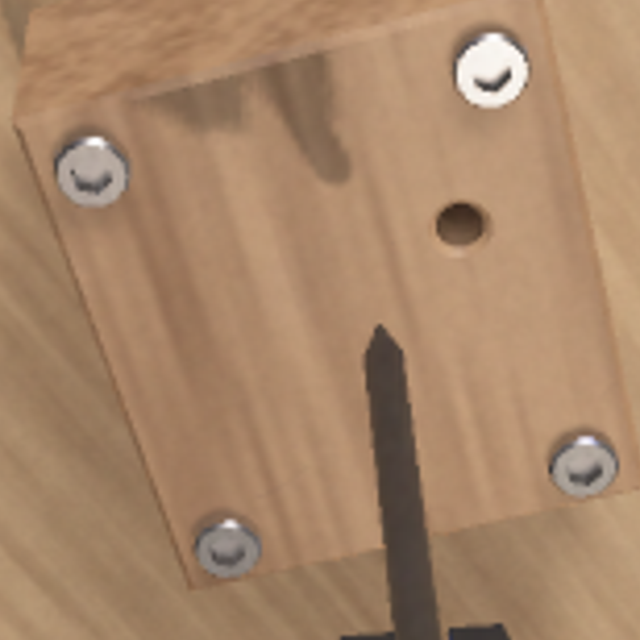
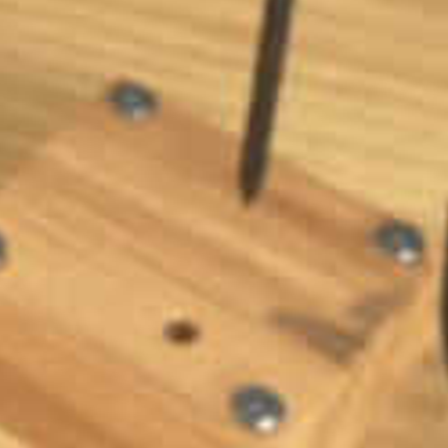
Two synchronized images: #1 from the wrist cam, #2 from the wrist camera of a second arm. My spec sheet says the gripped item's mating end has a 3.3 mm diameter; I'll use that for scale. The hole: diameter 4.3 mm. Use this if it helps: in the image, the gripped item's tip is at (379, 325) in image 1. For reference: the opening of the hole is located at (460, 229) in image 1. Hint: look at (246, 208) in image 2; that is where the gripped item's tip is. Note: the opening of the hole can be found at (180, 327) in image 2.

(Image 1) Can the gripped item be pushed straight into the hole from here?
Not yet. Move the gripped item 8 mm right and 1 mm away from the camera. Then slide it straight in.
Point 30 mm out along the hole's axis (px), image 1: (487, 415)
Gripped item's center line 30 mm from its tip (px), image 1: (406, 546)
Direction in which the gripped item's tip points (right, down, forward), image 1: [-0.05, -0.64, 0.76]
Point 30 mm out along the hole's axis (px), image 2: (212, 153)
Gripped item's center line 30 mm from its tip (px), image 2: (277, 15)
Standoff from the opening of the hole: 17 mm
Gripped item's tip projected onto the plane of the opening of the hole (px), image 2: (227, 300)
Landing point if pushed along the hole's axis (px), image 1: (371, 228)
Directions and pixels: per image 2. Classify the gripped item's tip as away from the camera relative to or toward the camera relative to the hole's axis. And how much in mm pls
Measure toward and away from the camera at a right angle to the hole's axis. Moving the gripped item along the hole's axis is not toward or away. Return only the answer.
Away, 6 mm
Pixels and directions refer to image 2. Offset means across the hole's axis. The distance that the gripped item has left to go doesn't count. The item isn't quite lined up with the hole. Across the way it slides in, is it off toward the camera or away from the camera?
away
